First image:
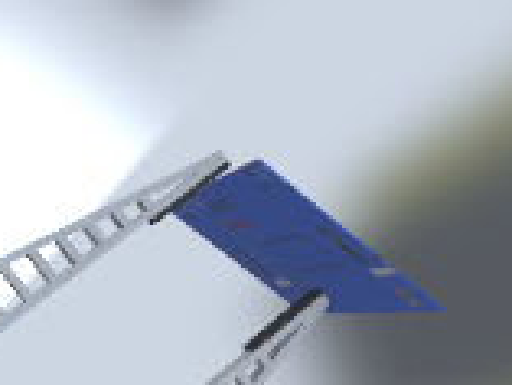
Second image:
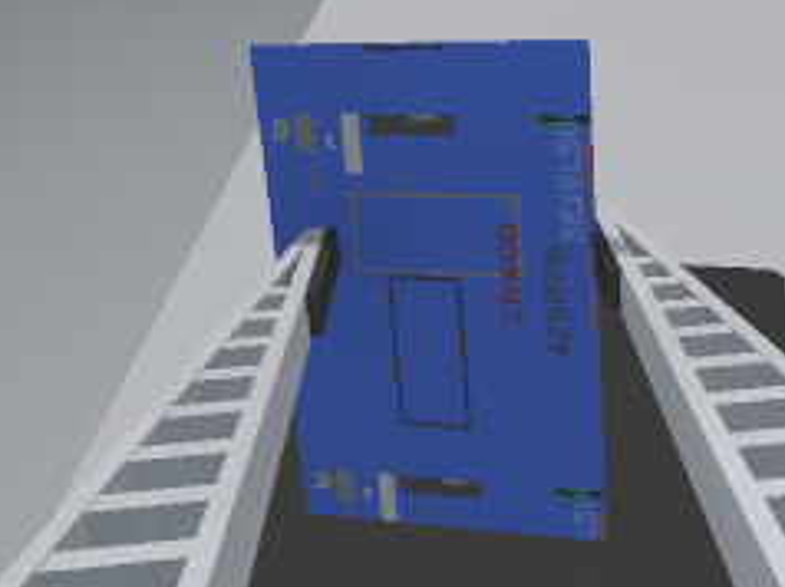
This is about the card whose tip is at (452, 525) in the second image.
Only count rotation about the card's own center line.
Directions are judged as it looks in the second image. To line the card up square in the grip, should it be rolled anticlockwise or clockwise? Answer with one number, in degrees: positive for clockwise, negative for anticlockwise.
-17
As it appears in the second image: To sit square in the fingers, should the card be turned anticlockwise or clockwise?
Anticlockwise
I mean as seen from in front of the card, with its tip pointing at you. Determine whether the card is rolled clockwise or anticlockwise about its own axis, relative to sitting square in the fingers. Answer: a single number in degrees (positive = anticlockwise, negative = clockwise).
17
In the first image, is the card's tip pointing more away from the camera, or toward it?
Toward
